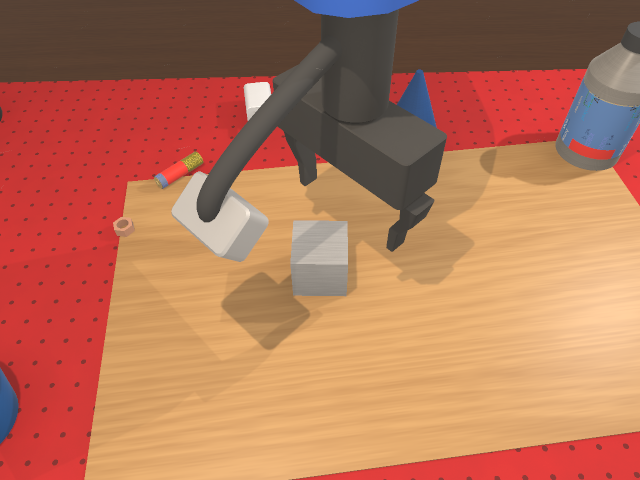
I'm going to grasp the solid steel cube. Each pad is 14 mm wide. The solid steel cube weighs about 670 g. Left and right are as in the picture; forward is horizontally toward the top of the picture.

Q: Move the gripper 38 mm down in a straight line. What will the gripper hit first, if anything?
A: Nothing
